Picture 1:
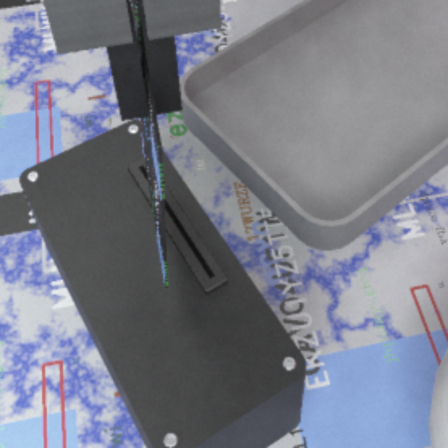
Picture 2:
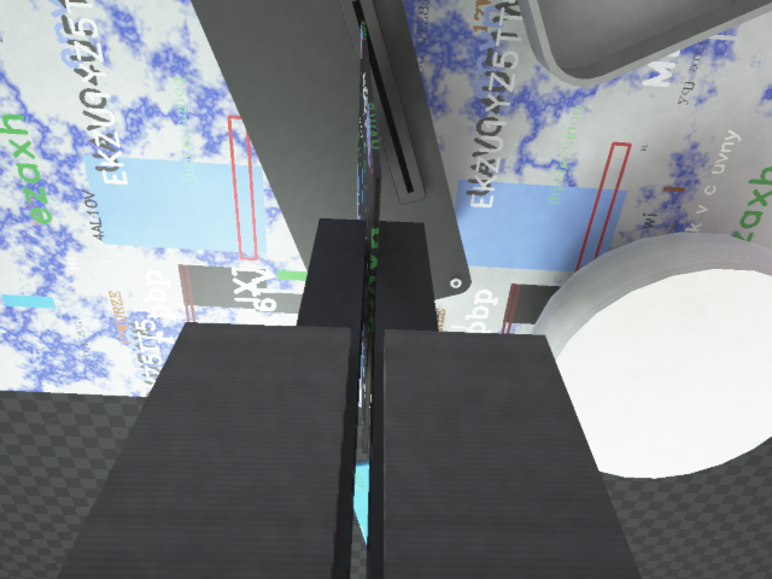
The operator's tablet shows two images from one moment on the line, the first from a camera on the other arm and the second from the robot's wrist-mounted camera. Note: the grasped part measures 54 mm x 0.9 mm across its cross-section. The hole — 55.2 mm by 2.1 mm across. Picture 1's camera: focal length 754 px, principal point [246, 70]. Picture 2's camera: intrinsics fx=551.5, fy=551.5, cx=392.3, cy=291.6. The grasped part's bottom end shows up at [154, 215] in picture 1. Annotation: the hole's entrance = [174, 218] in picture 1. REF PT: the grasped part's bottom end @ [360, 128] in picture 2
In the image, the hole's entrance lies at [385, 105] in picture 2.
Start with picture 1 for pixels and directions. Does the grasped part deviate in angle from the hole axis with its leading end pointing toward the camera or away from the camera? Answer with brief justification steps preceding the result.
Leading end at [154, 215]
50 mm back along its center line: [149, 136]
If it were straight, that would be at [137, 126]
The difference has a component of 11.5 px toward the camera
At about 2.61 px/mm, that's 11.5 / 2.61 = 4.4 mm
Its rear end leans asin(4.4 / 50) = 5° that way, so its leading end points away from the camera
Answer: away
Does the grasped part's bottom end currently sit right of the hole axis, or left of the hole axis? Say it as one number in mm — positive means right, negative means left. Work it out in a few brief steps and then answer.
Leading end at [154, 215], hole at [174, 218]
Gap along the axis ≈ 10.8 mm
Pushed straight in, it lands at [157, 231]
Its miss has a component of 18.7 px left
Scale that way ≈ 2.79 px/mm
Offset = 18.7 / 2.79 = 6.7 mm
Answer: -6.7
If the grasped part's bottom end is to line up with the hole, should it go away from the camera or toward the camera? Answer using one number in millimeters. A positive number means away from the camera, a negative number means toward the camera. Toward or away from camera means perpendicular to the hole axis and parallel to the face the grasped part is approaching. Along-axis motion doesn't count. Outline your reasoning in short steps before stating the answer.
Picture 1: leading end at [154, 215], hole at [174, 218]
Picture 2: leading end at [360, 128], hole at [385, 105]
Let g be the gap along the axis, d the offset away from picture 1's camera, and s the offset to the right in picture 1
s ≈ -6.7 mm
In picture 1 it looks 2.4 mm out along the axis: 0.53 g + 0.85 d + 0.02 s = 2.4
In picture 2 it looks 6.0 mm out along the axis: 0.24 g - 0.97 d + 0.04 s = 6.0
Solving: g = 10.8 mm, d = -3.8 mm
Answer: +3.8
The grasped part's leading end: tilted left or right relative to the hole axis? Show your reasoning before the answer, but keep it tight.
Leading end at [154, 215]
50 mm back along its center line: [149, 136]
If it were straight, that would be at [137, 126]
The difference has a component of 10.2 px right
At about 3.38 px/mm, that's 10.2 / 3.38 = 3.0 mm
Its rear end leans asin(3.0 / 50) = 3° that way, so its leading end points left
Answer: left
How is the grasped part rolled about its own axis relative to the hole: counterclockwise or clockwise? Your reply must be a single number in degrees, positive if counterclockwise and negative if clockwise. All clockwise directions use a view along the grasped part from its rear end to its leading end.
-19
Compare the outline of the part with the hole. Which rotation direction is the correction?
Counterclockwise
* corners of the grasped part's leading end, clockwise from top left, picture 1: [143, 153], [145, 153], [167, 283], [164, 284]
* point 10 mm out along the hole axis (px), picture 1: [172, 203]
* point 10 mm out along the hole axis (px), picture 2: [385, 114]
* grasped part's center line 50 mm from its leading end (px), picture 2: [364, 220]
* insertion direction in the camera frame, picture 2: [-0.01, -0.53, 0.84]
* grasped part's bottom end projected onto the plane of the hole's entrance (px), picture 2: [361, 117]
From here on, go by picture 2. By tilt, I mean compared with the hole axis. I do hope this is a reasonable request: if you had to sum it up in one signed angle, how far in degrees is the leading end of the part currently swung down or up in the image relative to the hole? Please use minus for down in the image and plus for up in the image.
+5°
